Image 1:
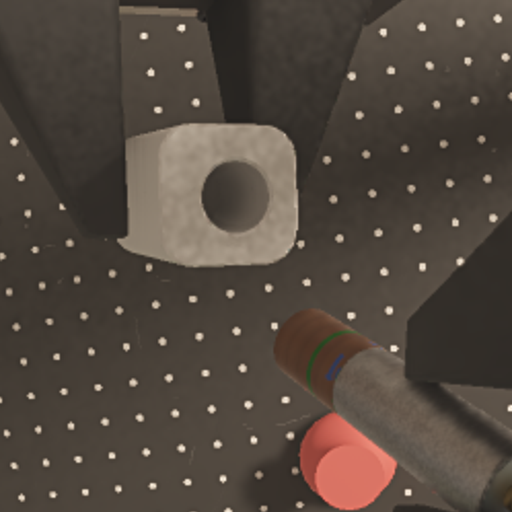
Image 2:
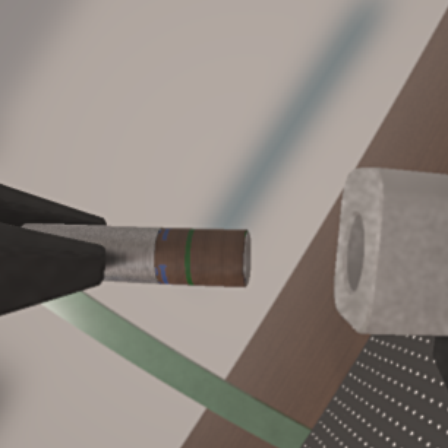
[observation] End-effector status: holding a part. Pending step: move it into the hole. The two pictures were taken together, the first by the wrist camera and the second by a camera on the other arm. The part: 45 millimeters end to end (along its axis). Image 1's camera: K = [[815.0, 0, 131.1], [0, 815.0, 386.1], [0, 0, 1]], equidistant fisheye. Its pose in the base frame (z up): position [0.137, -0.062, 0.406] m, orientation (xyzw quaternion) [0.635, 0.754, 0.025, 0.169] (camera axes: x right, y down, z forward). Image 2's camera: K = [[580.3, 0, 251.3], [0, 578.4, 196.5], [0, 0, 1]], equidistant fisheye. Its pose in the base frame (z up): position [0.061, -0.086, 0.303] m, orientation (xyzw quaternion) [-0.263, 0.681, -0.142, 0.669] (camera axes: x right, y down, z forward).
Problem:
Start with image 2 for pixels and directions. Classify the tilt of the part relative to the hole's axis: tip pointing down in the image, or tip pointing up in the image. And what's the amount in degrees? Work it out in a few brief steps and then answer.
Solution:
Tip at (248, 258)
20 mm back along its center line: (140, 254)
If it were straight, that would be at (136, 249)
The difference has a component of 5.3 px down in the image
At about 5.51 px/mm, that's 5.3 / 5.51 = 1.0 mm
Its back end leans asin(1.0 / 20) = 3° that way, so its tip points up in the image
Answer: 3 deg up
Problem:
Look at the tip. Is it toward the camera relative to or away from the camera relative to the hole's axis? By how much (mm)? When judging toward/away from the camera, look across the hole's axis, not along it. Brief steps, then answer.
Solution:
Image 2: tip at (248, 258), hole at (353, 252)
Image 1: tip at (304, 342), hole at (237, 197)
Let g be the gap along the axis, d the offset away from image 2's camera, and s the offset downward in image 2
s ≈ 2.1 mm
In image 2 it looks 18.4 mm out along the axis: 0.97 g + 0.25 d = 18.4
In image 1 it looks 20.4 mm across the axis (down is positive): 0.99 d - 0.15 s = 20.4
Solving: g = 13.6 mm, d = 20.9 mm
Answer: 20.9 mm away
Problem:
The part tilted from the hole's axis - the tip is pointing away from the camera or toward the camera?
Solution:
Toward
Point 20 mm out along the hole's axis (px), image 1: (296, 198)
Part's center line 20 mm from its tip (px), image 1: (385, 399)
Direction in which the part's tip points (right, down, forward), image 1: [-0.33, -0.39, 0.86]
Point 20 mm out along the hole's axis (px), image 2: (215, 242)
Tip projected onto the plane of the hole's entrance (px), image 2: (322, 263)
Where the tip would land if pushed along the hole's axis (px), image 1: (265, 327)
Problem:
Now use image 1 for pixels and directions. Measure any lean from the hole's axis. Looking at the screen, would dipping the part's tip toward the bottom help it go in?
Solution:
Yes
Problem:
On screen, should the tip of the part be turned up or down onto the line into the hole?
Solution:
down
